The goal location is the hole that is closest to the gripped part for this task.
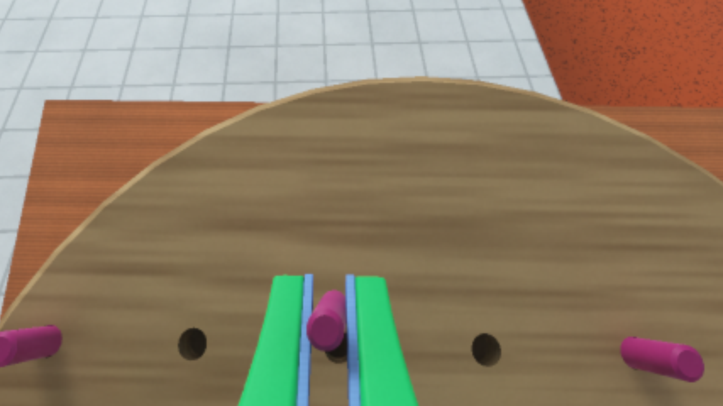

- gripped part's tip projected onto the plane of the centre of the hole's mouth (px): [334, 304]
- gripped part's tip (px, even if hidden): [334, 305]
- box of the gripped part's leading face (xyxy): [324, 294, 344, 317]
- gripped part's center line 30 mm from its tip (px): [326, 327]
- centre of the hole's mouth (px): [338, 346]

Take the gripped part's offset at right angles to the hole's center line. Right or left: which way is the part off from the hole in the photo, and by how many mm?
Left, 1 mm

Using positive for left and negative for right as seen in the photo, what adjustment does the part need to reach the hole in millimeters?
-1 mm

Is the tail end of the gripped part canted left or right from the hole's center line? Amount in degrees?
left, 2.8°

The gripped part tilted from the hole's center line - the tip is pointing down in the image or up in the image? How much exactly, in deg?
up, 4.5°

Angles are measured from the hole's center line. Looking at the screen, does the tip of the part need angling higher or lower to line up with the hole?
Lower

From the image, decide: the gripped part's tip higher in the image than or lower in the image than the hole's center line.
higher
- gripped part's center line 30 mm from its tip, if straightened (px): [335, 309]

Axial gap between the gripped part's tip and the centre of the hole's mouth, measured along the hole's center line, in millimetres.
Hard to tell from nearly end-on: about 0 to 14 mm. A side view would settle it.
